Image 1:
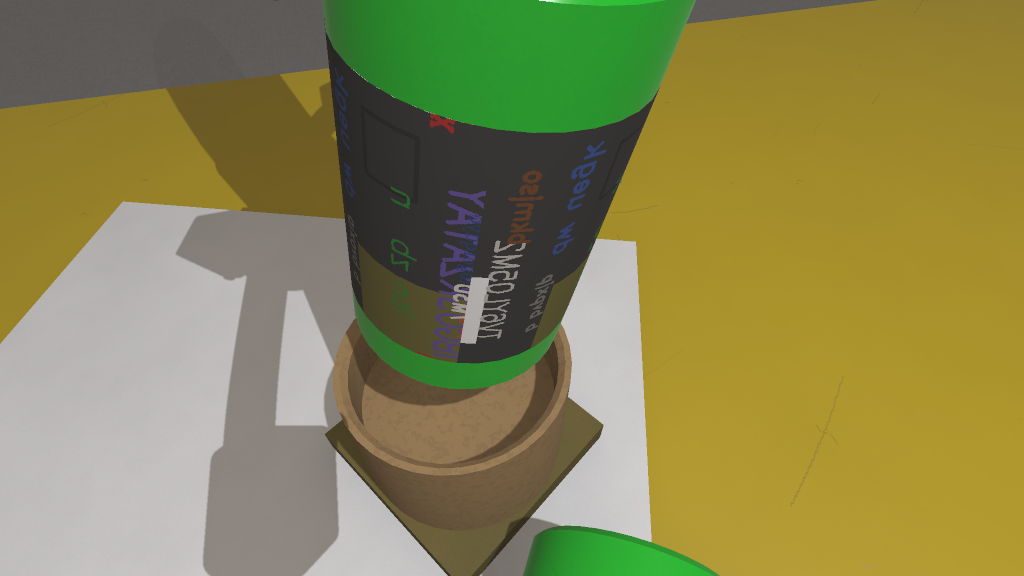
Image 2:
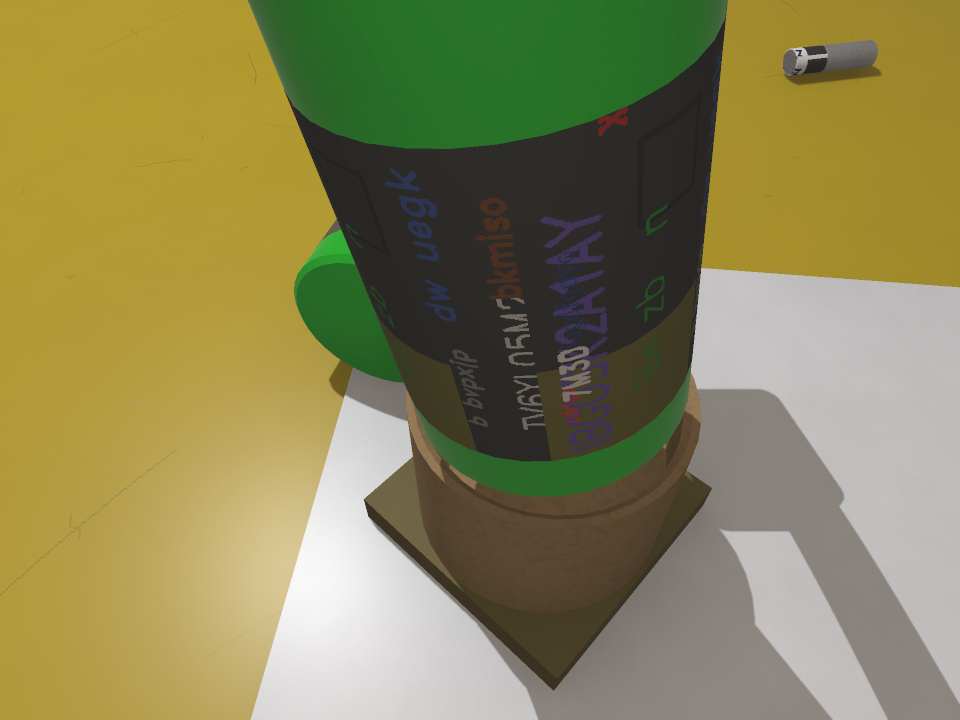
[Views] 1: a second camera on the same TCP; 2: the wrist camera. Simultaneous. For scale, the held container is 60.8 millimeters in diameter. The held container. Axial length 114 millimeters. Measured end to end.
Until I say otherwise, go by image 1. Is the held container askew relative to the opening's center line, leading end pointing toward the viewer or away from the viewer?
Away

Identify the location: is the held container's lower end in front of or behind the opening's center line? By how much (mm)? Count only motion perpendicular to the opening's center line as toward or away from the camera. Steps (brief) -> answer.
Image 1: leading end at [459, 301], opening at [453, 357]
Image 2: leading end at [549, 380], opening at [552, 392]
Let g be the gap along the axis, d the offset away from image 1's camera, and s the offset to the right in image 1
s ≈ 4.3 mm
In image 1 it looks 16.4 mm out along the axis: 0.54 g + 0.84 d - 0.02 s = 16.4
In image 2 it looks 2.6 mm out along the axis: 0.6 g - 0.75 d - 0.27 s = 2.6
Solving: g = 17.1 mm, d = 8.6 mm
=> 8.6 mm behind
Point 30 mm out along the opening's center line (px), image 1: [444, 298]
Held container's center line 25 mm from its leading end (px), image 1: [468, 244]
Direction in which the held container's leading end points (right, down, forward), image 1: [-0.17, 0.62, 0.77]
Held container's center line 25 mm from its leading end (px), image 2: [537, 304]
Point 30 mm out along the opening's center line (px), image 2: [563, 311]
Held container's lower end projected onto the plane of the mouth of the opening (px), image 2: [544, 423]
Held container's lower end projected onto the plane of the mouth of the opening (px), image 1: [463, 333]
